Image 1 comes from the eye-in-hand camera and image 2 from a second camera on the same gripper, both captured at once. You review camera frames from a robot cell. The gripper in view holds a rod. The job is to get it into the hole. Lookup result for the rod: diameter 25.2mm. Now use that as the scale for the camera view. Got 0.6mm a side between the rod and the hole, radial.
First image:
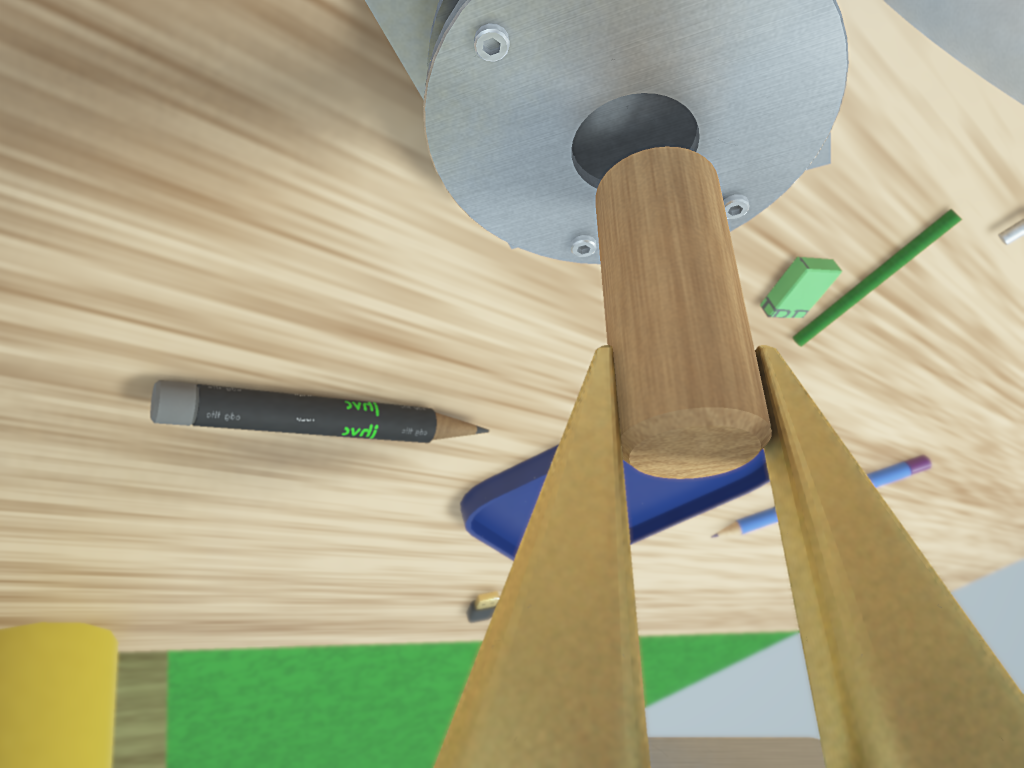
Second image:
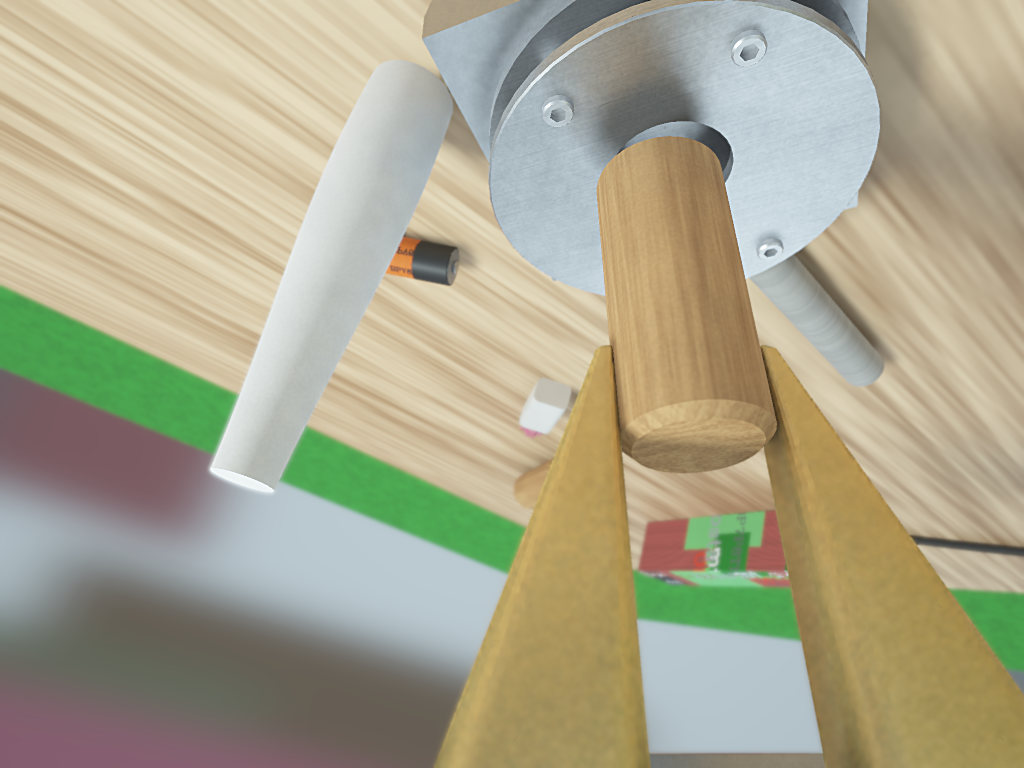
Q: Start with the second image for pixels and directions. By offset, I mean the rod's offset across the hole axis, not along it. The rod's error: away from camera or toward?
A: Toward the camera.
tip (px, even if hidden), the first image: [655, 188]
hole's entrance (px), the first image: [634, 147]
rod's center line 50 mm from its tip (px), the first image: [685, 397]
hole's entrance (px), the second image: [670, 171]
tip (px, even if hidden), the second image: [657, 179]
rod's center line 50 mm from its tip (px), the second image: [688, 390]
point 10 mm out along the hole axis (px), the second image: [675, 205]
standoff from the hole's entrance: 7.0 mm
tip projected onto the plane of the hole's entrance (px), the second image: [653, 155]
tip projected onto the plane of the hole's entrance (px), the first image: [651, 164]

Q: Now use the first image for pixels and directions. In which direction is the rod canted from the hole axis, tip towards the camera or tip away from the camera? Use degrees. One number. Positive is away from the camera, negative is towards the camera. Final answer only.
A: 0
